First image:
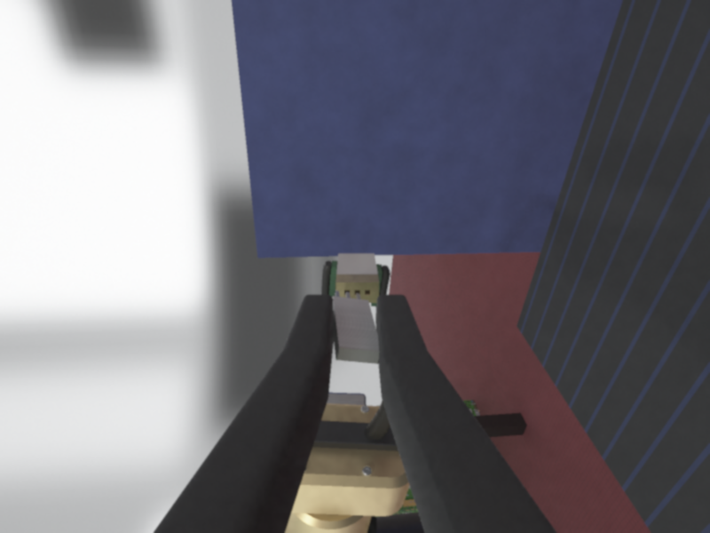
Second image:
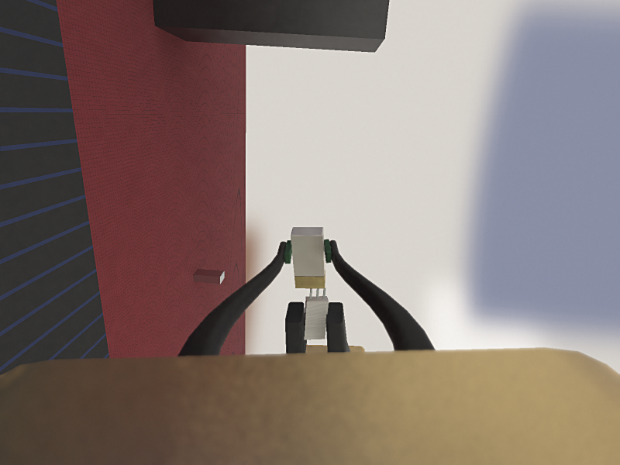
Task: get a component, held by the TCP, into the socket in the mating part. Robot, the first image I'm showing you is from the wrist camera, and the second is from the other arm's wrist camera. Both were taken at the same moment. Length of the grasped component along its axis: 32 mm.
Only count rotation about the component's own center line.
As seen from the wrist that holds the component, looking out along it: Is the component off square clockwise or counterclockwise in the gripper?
clockwise

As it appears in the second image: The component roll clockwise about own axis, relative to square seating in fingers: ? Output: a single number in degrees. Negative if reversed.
-12.0

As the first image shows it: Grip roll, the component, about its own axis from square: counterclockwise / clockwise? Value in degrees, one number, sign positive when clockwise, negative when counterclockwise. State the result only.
12.0

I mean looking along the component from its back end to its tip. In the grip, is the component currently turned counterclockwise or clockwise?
clockwise

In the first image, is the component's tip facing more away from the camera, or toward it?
away
